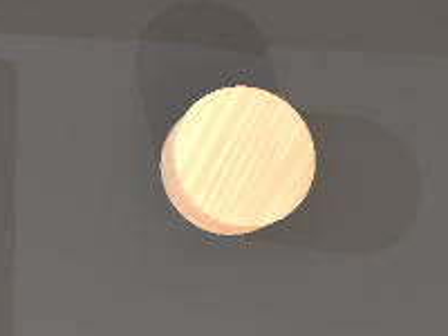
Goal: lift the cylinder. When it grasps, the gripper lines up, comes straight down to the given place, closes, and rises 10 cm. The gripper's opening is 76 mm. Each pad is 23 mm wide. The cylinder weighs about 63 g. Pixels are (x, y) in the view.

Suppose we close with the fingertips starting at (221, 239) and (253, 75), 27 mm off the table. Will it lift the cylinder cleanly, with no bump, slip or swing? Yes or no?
Yes
